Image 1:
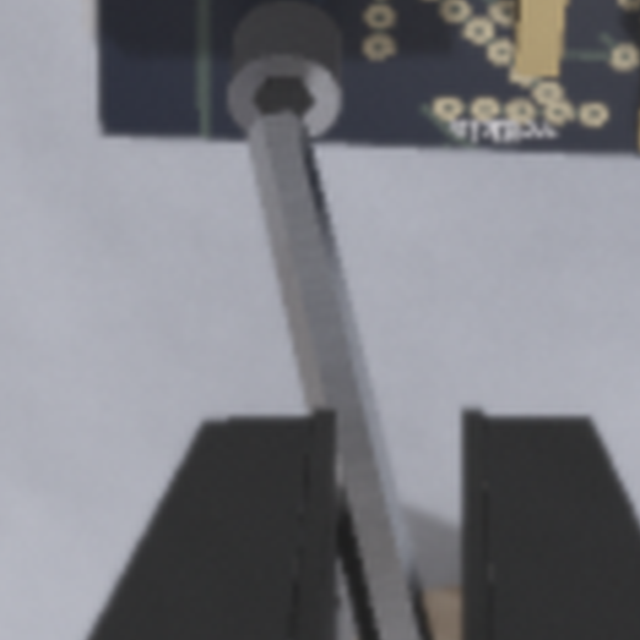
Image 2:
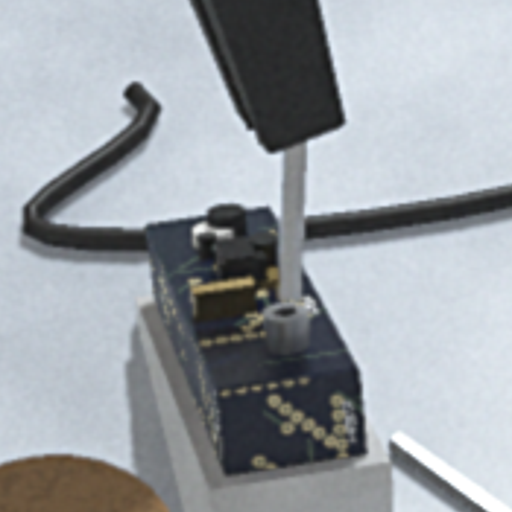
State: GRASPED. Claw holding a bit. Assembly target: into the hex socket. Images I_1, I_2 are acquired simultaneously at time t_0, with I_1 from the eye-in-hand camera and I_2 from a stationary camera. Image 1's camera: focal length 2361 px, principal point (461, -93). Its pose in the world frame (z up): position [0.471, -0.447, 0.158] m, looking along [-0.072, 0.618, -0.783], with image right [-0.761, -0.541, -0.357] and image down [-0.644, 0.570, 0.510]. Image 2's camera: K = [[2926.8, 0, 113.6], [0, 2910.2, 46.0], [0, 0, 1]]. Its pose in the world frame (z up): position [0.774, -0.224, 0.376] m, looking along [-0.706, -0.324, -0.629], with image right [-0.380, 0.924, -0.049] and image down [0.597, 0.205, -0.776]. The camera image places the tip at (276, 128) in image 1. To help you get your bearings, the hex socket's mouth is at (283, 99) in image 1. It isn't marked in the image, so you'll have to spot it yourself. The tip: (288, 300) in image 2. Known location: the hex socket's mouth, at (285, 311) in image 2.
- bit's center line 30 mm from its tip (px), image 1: (374, 547)
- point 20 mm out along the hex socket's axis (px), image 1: (266, 323)
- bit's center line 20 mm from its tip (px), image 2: (294, 175)
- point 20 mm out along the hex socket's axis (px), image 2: (273, 194)
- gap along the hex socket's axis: 0.0021 m
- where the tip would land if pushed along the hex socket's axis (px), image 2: (289, 312)
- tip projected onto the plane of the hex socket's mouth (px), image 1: (277, 107)
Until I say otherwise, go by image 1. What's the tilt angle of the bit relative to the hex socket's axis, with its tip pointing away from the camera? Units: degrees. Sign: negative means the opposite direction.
-10
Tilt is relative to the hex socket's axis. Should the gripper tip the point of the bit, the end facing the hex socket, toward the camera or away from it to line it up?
Away from it
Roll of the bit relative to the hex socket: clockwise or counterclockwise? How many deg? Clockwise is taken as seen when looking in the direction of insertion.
counterclockwise, 3°
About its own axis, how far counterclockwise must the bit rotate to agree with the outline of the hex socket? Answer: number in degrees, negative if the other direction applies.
-3
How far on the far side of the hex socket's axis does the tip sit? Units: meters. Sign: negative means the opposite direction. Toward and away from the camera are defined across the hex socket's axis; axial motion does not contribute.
+0.0007
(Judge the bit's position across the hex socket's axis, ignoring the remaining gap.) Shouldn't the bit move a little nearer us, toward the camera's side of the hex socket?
Yes
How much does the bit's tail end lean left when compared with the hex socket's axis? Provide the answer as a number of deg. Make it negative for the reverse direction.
-14
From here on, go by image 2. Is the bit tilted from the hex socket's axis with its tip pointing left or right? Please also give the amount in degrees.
left, 8°
